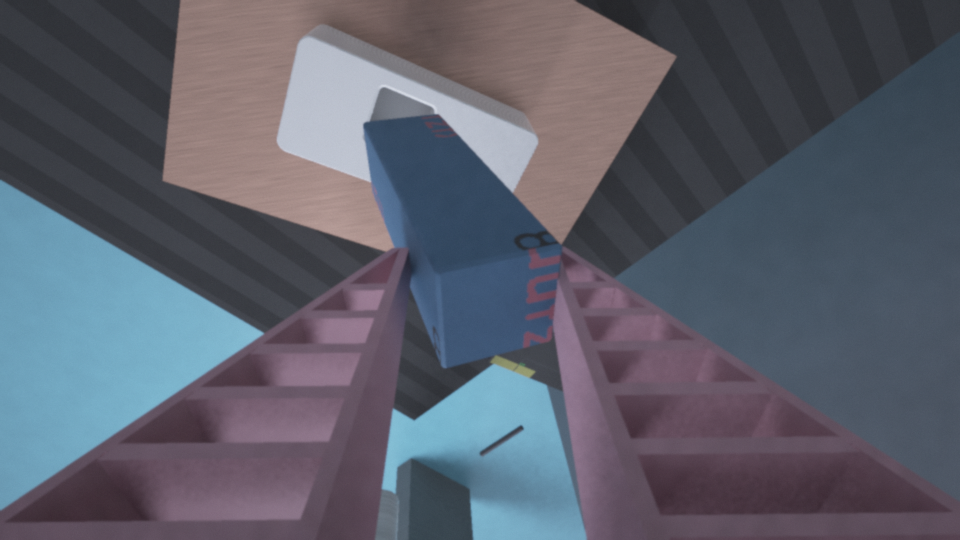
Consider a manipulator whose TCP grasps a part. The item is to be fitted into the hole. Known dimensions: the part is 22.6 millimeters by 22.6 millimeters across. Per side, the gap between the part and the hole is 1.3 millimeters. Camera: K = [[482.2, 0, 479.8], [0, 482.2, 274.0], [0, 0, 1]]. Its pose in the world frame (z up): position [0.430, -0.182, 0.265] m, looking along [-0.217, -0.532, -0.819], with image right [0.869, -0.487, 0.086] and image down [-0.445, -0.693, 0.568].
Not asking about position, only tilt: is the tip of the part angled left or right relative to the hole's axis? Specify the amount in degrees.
15° left

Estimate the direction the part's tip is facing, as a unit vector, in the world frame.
[-0.22, 0.14, -0.97]

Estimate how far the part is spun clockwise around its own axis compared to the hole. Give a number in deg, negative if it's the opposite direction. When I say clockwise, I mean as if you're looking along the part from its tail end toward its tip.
-25

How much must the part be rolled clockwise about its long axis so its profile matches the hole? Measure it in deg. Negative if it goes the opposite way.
25

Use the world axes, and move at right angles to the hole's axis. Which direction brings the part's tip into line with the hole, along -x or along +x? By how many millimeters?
13.4 mm -x

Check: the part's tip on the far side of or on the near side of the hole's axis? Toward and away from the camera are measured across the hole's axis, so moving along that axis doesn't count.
Near side

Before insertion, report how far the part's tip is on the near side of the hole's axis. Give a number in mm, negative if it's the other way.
16.0

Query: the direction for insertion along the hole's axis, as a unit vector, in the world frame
[0.00, 0.00, -1.00]

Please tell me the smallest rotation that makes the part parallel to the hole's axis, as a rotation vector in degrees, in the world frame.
[-8, -13, 0]

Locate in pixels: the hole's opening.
(399, 124)

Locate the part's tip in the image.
(405, 154)

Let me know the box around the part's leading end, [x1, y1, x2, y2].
[364, 115, 441, 192]

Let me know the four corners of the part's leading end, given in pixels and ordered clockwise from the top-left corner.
(364, 123), (438, 115), (441, 182), (374, 192)

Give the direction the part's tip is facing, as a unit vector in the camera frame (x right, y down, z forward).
[-0.34, -0.55, 0.77]

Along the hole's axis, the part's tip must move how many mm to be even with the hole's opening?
76.7 mm

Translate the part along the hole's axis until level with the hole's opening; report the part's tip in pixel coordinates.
(412, 89)

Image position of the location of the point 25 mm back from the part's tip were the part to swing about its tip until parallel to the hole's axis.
(401, 190)
